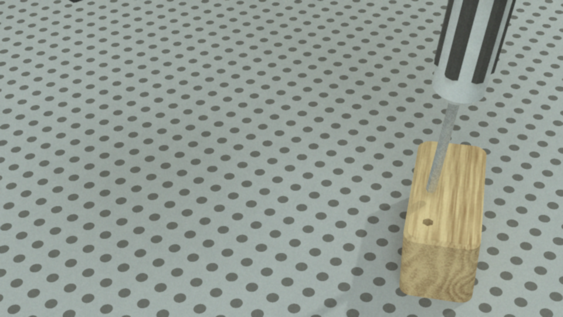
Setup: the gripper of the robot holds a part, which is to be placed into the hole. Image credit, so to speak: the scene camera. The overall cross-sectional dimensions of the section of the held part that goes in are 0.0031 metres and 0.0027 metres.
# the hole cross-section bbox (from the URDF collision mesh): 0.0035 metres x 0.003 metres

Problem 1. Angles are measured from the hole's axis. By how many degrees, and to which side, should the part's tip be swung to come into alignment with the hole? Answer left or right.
7 degrees, right
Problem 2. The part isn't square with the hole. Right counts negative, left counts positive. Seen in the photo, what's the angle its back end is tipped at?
-7°
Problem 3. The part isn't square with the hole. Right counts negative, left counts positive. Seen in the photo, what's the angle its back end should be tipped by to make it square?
7°
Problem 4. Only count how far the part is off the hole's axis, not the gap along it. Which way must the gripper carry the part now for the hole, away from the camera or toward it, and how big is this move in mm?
Toward the camera, 10.7 mm.
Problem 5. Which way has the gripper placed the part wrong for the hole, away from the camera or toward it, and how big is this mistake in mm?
Away from the camera, 10.7 mm.
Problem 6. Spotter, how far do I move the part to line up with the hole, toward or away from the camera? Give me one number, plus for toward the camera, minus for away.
+10.7 mm
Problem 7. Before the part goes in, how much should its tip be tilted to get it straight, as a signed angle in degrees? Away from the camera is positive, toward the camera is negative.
-2°
